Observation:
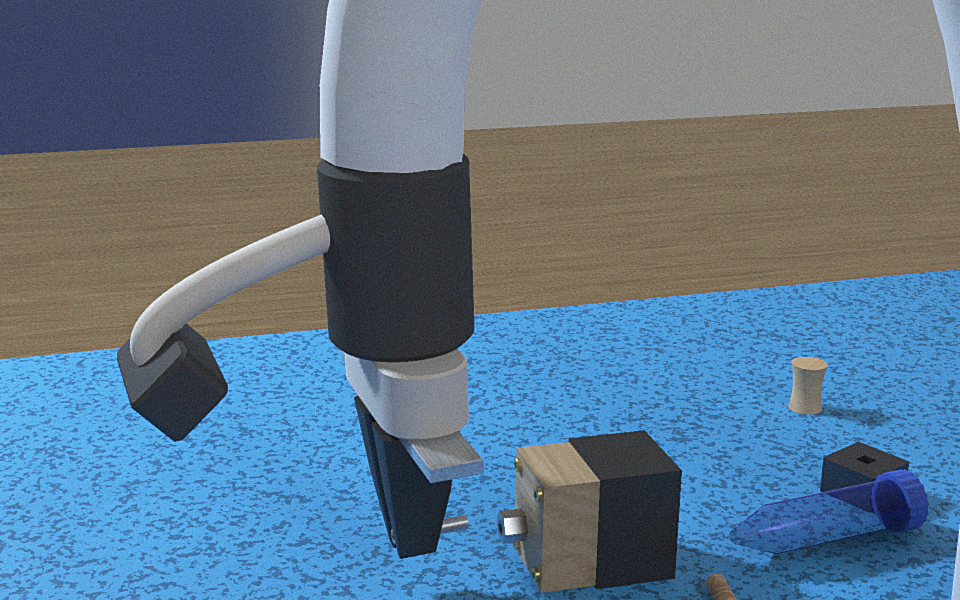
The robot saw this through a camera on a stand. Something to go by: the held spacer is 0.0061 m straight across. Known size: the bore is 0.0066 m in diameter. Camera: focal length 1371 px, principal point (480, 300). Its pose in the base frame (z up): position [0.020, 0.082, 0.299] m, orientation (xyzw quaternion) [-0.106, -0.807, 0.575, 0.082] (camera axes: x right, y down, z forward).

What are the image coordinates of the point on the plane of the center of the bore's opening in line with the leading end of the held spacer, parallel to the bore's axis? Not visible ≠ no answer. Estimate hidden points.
(503, 517)

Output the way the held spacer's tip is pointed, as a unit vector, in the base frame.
[-1.00, -0.08, 0.04]

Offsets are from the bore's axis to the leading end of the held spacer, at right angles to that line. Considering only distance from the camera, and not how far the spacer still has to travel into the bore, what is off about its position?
It is too close to the camera

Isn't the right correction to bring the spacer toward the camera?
No

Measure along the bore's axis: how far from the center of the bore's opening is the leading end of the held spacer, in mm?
16 mm

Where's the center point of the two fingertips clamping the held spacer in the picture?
(412, 548)

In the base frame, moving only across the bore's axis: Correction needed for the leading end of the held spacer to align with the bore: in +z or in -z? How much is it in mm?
-z, 7 mm

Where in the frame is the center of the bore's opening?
(500, 527)

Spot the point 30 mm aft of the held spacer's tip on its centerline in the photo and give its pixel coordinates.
(397, 535)

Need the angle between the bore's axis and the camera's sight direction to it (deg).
75 deg

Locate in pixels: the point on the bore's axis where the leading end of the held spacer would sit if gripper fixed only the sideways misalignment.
(463, 532)

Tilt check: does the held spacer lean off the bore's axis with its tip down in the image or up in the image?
Up

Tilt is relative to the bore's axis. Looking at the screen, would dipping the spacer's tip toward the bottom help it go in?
Yes

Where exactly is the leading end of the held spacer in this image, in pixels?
(466, 521)

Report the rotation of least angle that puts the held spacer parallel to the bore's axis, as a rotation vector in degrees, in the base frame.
[0, -2, -4]

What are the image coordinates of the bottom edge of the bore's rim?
(501, 535)
